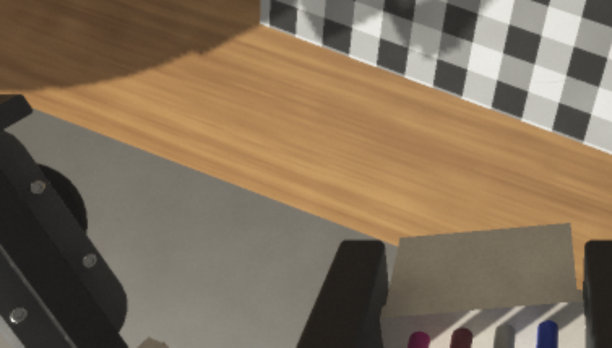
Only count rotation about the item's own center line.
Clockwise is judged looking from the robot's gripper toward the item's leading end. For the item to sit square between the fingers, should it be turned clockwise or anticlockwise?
Clockwise
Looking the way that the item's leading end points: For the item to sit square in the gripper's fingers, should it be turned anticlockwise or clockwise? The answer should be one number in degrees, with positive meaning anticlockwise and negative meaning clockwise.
-5.5
